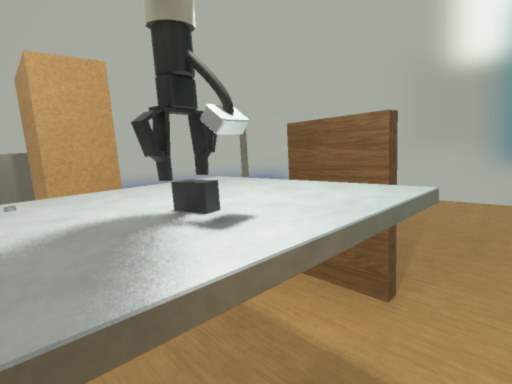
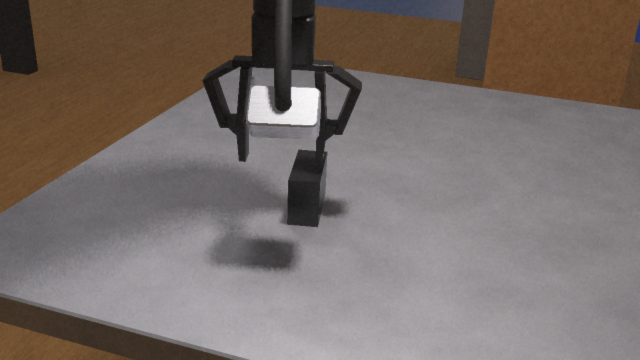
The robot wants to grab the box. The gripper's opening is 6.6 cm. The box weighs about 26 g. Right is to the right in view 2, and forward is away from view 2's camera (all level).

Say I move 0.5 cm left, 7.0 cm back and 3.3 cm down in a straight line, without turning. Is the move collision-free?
No
